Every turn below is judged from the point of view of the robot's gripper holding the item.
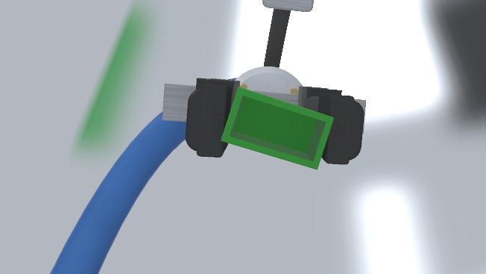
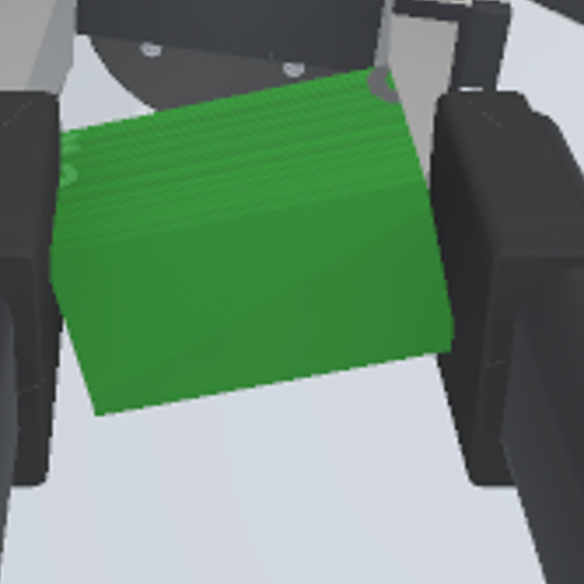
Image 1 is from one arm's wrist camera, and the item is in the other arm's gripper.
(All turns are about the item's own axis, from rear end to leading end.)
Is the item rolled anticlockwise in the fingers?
yes
